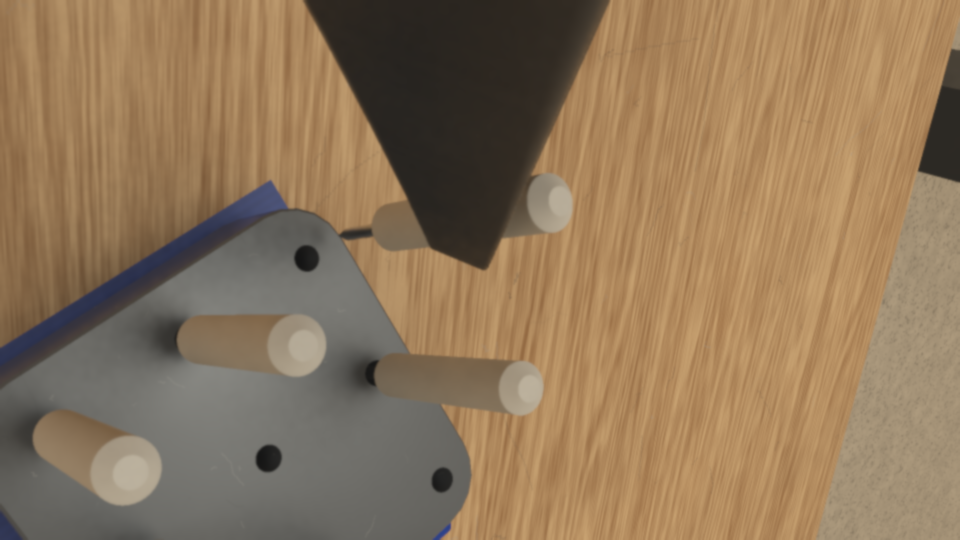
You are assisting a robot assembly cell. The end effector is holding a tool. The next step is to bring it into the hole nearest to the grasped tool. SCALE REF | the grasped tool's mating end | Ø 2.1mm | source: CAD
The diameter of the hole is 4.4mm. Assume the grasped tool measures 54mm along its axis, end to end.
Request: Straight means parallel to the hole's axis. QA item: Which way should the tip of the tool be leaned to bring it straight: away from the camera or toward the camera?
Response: The tip should be leaned 4.0° away from the camera.

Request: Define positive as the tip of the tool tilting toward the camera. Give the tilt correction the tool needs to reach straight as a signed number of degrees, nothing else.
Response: -4.0

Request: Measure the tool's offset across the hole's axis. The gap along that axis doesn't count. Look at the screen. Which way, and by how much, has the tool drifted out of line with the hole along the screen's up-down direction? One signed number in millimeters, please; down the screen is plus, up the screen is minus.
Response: -2.9 mm

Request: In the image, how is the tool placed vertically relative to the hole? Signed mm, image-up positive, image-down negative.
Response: +2.9 mm

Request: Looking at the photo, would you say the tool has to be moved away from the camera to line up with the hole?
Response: No

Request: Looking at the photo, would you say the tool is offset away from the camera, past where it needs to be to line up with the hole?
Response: Yes

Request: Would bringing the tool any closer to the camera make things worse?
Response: No
